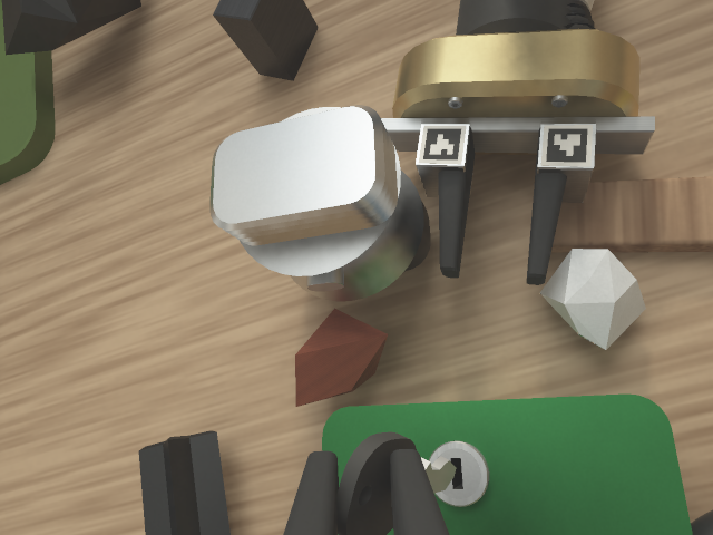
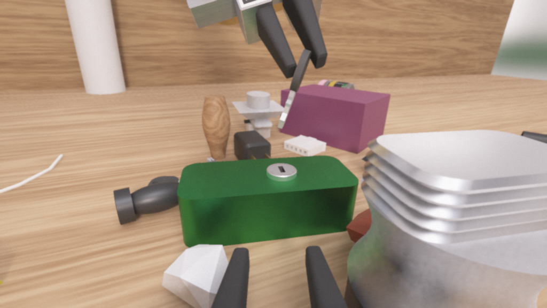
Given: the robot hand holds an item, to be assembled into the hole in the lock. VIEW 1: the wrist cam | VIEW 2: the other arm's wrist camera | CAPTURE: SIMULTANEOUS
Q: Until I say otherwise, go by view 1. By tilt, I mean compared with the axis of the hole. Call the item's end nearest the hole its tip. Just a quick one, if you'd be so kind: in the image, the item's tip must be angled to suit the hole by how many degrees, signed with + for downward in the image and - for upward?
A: +3°

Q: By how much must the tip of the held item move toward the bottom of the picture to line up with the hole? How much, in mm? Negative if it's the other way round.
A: +3

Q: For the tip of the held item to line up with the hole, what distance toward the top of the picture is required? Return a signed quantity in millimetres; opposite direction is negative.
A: -3

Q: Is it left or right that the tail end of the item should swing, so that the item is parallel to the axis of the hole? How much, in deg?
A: 19° right

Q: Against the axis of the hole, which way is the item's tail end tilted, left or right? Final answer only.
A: Left

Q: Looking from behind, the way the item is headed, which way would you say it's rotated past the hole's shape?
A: Clockwise.

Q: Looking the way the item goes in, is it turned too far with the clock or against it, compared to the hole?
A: With it

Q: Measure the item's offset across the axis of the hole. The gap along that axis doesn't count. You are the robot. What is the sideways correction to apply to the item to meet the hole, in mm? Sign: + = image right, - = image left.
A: -2 mm

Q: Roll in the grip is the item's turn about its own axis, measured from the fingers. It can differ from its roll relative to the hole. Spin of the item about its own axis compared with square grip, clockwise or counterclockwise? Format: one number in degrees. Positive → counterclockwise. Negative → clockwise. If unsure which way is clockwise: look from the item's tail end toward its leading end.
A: -21
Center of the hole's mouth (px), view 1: (456, 473)
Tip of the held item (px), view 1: (450, 470)
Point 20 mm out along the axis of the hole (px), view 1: (446, 479)
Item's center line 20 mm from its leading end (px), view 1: (408, 479)
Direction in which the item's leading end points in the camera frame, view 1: [0.61, 0.19, 0.77]
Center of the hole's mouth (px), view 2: (281, 169)
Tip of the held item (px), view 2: (279, 127)
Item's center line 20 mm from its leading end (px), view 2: (292, 93)
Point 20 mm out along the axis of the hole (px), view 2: (282, 138)
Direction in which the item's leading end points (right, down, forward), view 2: [-0.34, 0.90, 0.27]
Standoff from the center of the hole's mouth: 27 mm
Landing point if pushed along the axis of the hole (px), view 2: (278, 171)
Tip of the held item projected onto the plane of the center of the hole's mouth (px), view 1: (464, 463)
